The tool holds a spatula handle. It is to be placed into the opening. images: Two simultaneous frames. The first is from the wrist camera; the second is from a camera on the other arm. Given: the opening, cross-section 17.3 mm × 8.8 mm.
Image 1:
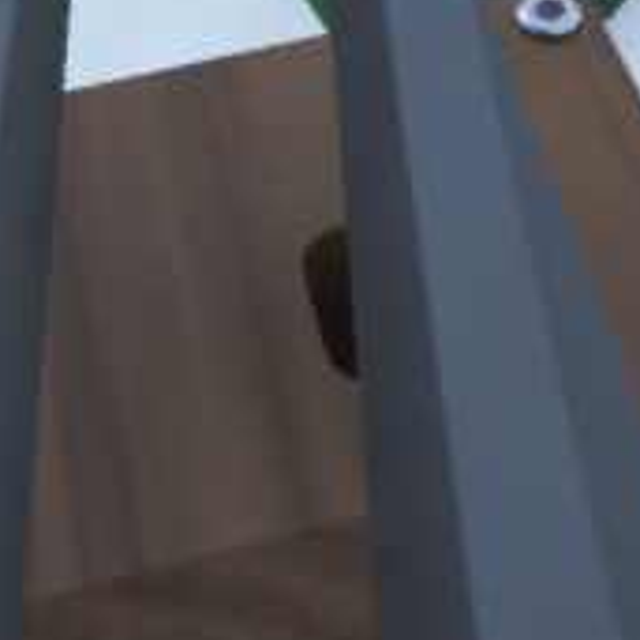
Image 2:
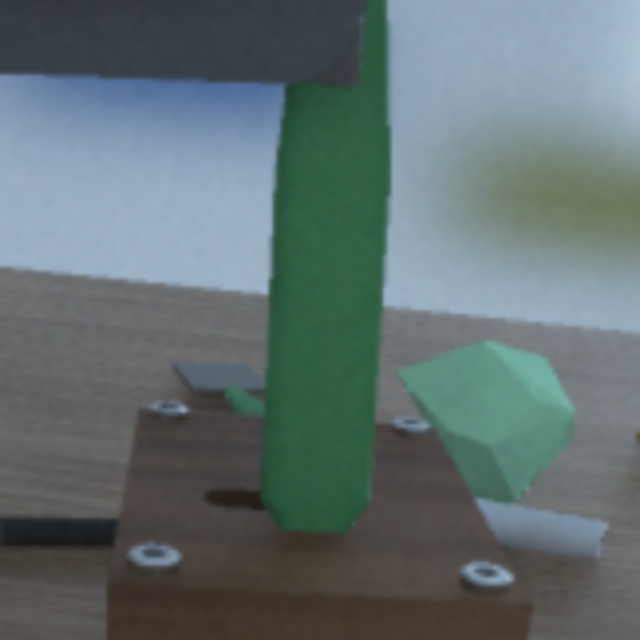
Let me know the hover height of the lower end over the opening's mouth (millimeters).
0.8 mm

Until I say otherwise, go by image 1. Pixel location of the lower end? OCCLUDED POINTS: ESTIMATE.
(483, 203)

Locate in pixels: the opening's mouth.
(359, 301)

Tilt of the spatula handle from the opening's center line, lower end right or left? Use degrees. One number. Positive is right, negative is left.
+18.4

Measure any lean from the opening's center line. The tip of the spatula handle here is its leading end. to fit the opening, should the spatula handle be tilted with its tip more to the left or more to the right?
left

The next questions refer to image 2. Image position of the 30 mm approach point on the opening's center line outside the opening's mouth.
(275, 285)

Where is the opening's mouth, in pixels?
(259, 500)

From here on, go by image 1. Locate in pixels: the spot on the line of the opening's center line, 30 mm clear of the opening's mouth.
(341, 81)

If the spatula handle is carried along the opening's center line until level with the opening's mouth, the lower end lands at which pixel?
(483, 208)

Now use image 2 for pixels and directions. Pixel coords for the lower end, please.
(313, 531)

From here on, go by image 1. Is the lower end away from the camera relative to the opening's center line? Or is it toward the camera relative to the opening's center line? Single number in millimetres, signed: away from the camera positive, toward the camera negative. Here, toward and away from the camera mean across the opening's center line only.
+10.4

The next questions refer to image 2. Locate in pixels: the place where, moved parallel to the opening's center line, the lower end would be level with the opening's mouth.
(312, 537)

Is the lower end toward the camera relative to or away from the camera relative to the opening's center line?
Toward

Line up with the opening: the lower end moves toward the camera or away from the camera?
Away
